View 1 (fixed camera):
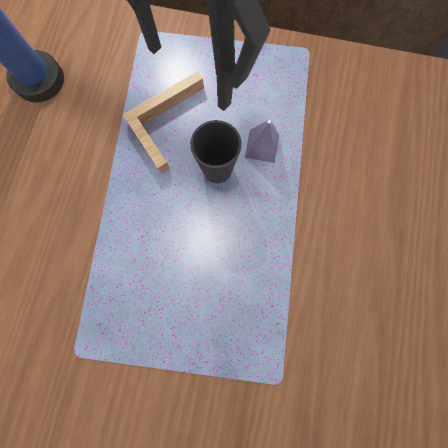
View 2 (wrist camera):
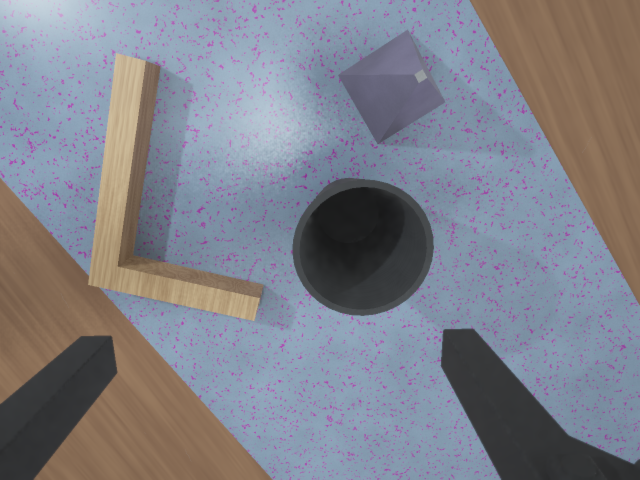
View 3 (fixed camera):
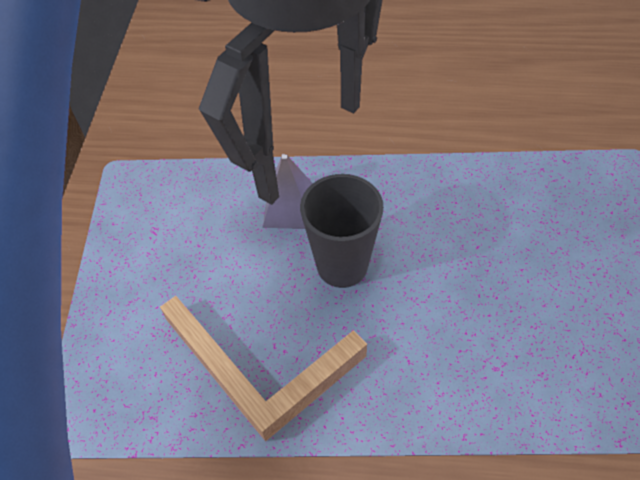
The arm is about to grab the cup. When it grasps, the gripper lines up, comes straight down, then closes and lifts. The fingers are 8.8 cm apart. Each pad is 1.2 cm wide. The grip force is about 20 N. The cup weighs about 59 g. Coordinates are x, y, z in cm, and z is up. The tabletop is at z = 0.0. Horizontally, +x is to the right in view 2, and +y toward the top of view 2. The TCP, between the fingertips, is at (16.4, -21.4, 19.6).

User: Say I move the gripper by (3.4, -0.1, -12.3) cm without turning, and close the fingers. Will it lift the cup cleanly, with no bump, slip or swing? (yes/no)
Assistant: yes

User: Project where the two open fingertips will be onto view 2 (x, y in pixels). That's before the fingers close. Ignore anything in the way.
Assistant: (277, 240) and (439, 237)

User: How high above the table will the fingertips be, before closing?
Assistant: 7.3 cm
